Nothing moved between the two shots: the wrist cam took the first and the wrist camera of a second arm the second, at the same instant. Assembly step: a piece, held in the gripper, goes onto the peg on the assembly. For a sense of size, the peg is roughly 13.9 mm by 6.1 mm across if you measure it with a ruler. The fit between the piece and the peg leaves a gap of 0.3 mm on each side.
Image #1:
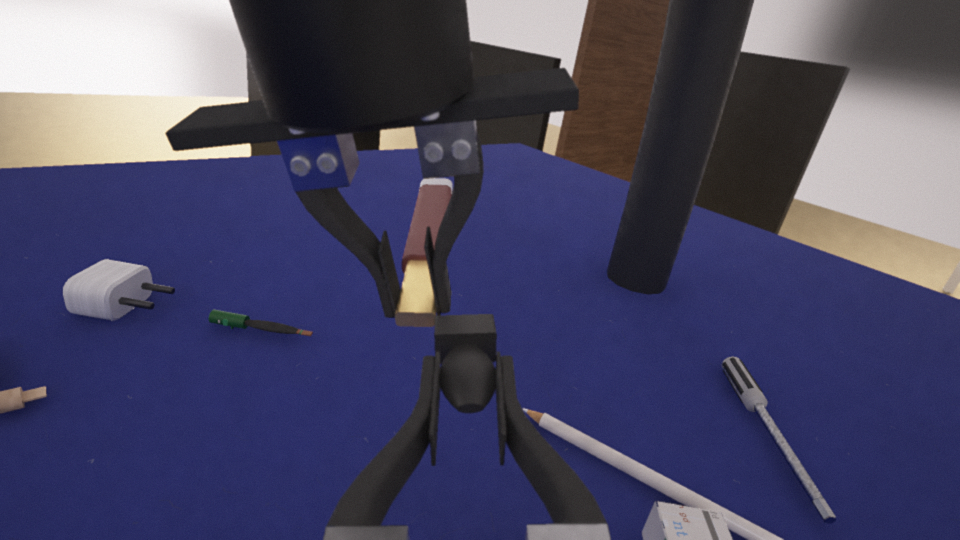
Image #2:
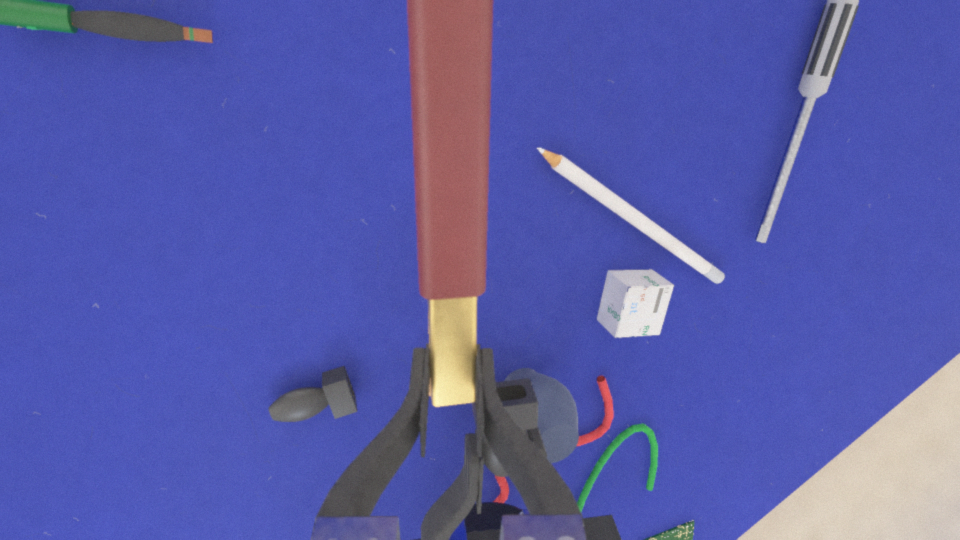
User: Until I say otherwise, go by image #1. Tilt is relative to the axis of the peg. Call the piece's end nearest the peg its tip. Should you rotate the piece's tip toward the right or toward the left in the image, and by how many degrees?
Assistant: Toward the right, 3.1°

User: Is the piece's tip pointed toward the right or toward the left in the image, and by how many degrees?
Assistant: Toward the left, 3.1°

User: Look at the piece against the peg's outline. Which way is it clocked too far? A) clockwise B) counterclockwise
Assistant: B

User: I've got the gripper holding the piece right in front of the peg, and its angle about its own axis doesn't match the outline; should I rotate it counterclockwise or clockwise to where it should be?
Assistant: Rotate it 2.0° clockwise.

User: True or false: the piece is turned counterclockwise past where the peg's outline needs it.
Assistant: True

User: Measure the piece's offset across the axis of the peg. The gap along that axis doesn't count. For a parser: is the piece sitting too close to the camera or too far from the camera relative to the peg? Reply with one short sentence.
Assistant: It is too far from the camera.

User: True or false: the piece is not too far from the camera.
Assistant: False

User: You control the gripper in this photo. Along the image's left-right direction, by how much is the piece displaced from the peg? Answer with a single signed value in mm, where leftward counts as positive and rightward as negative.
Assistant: -17 mm
